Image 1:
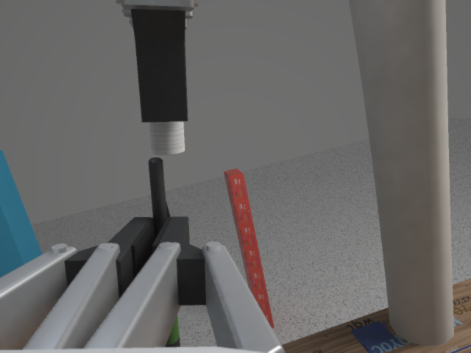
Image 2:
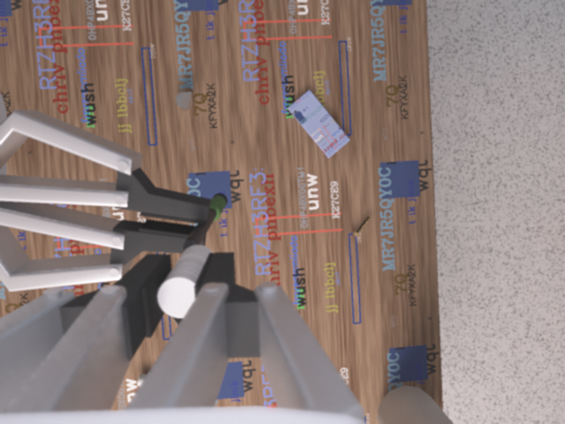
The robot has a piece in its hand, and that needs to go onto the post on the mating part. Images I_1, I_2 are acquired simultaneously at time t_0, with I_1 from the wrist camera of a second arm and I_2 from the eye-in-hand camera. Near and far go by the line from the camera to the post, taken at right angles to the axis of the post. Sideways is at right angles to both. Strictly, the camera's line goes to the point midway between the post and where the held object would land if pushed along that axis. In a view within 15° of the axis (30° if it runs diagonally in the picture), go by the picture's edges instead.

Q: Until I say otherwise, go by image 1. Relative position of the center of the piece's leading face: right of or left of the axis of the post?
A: right
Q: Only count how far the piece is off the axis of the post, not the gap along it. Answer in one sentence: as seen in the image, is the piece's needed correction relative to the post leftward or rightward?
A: Its needed correction is leftward.
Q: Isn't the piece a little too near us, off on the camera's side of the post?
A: No
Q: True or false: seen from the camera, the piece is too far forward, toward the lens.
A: False
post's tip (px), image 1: (155, 158)
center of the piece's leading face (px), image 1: (167, 151)
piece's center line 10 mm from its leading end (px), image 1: (166, 127)
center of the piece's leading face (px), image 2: (198, 261)
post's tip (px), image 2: (189, 247)
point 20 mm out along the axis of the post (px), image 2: (178, 265)
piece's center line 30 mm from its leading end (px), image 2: (182, 293)
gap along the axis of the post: 1.8 mm
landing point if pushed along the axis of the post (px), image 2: (199, 259)
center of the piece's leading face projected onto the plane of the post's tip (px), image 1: (168, 155)
